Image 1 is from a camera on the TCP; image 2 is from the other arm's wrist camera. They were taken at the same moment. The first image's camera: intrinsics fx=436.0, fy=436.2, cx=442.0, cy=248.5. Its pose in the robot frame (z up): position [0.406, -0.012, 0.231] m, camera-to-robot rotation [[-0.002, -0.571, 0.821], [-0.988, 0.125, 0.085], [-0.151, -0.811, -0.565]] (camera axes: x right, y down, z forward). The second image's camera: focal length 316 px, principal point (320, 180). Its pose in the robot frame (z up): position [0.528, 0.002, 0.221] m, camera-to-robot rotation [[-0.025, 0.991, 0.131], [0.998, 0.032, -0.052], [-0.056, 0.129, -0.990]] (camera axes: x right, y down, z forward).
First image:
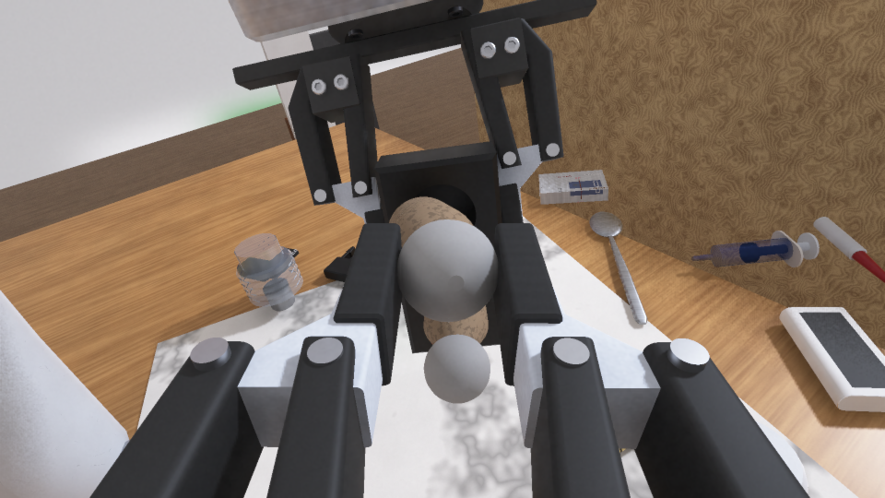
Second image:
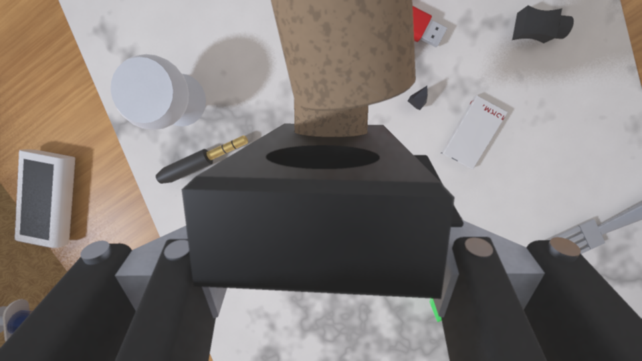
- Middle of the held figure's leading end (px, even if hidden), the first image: (423, 232)
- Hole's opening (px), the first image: (442, 216)
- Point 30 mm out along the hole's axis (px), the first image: (441, 257)
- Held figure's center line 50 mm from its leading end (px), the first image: (447, 269)
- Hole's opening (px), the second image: (322, 155)
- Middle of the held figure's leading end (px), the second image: (353, 90)
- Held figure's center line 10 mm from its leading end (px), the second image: (345, 32)
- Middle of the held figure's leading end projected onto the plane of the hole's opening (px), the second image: (351, 156)
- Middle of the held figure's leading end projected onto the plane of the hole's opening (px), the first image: (425, 217)
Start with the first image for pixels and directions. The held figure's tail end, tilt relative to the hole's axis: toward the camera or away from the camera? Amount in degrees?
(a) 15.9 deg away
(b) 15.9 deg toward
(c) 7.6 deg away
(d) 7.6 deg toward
b
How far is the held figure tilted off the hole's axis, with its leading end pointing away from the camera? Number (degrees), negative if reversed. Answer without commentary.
15.9
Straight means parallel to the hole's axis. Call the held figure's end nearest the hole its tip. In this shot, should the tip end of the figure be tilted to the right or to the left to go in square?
It should be tilted to the right.
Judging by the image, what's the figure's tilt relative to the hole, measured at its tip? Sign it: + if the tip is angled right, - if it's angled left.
-7.1°
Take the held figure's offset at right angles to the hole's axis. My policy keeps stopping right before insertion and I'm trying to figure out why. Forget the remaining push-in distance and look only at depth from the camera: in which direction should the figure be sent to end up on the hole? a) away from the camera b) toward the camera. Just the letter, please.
b
